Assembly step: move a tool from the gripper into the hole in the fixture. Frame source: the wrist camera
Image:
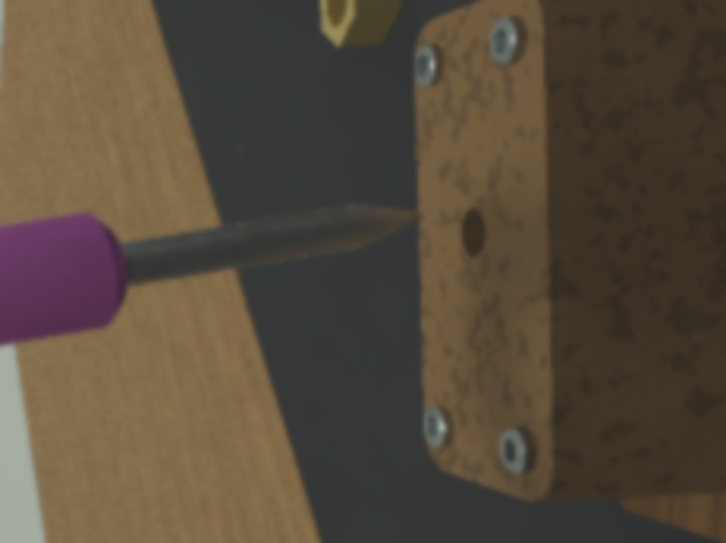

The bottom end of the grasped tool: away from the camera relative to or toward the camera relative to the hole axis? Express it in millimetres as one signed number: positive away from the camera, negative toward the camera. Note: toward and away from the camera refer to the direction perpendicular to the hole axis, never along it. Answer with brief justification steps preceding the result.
Tip at (420, 215), hole at (472, 232)
Gap along the axis ≈ 8.0 mm
Pushed straight in, it lands at (494, 210)
Its miss has a component of 22.0 px toward the camera
Scale that way ≈ 4.45 px/mm
Offset = 22.0 / 4.45 = 4.9 mm
Final answer: -4.9
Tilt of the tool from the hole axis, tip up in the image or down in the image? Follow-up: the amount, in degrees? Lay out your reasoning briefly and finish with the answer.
Tip at (420, 215)
30 mm back along its center line: (163, 258)
If it were straight, that would be at (145, 230)
The difference has a component of 28.8 px down in the image
At about 9.07 px/mm, that's 28.8 / 9.07 = 3.2 mm
Its back end leans asin(3.2 / 30) = 6° that way, so its tip points up in the image
Final answer: up, 6°
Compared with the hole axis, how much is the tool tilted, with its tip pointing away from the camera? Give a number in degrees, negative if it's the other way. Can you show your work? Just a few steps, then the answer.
If it were straight, the tool would be seen about 66° from end-on
It's seen about 57° from end-on
Its back end leans 66 - 57 = 9° toward the camera, so its tip points away from the camera
Final answer: 9
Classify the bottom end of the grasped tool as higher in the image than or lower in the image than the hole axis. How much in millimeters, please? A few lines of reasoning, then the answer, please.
Tip at (420, 215), hole at (472, 232)
Gap along the axis ≈ 8.0 mm
Pushed straight in, it lands at (494, 210)
Its miss has a component of 20.4 px up in the image
Scale that way ≈ 8.89 px/mm
Offset = 20.4 / 8.89 = 2.3 mm
Final answer: higher, 2.3 mm
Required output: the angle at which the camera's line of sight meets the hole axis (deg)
64°
